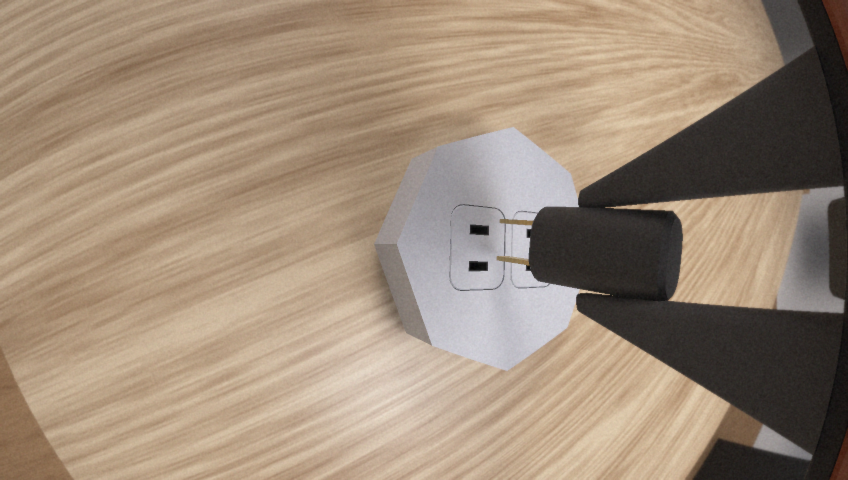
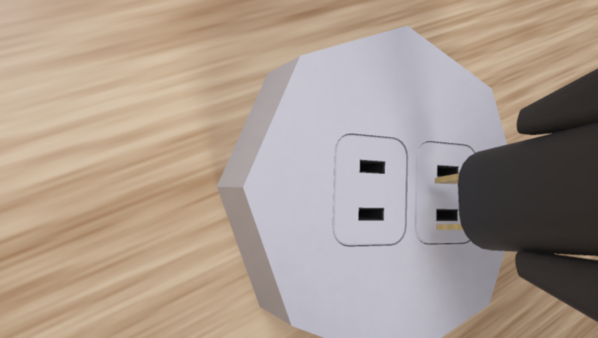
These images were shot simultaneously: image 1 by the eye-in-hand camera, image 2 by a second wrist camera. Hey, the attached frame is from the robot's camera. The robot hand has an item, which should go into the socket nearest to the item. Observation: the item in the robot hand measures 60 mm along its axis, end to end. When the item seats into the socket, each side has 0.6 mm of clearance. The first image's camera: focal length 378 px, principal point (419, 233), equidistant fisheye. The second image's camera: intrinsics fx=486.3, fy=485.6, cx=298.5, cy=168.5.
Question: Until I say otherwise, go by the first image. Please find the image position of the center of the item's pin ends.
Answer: (503, 239)
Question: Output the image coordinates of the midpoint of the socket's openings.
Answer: (479, 248)
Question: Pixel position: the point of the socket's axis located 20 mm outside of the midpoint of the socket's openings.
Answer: (516, 248)
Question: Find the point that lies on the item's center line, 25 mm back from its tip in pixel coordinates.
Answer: (563, 246)
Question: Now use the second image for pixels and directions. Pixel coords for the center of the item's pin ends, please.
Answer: (444, 204)
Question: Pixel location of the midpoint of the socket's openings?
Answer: (447, 193)
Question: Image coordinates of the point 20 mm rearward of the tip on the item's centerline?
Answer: (493, 199)
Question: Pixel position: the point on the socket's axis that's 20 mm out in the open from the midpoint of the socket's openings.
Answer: (503, 194)
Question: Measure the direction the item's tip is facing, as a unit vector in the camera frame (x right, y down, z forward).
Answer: [-0.29, 0.12, 0.95]
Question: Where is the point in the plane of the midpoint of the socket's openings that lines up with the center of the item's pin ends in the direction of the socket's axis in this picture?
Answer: (430, 203)
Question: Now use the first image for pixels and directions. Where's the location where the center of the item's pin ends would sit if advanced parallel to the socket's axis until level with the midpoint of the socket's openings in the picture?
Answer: (493, 240)
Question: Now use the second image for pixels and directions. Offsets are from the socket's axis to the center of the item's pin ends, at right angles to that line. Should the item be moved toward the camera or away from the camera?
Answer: away from the camera
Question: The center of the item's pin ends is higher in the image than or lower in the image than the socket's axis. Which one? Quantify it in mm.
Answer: 3.1 mm lower
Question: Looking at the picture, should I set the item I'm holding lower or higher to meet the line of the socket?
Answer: higher
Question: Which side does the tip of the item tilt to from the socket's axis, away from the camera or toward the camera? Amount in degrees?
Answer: 10 degrees away
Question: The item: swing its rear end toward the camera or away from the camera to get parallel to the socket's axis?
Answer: Away
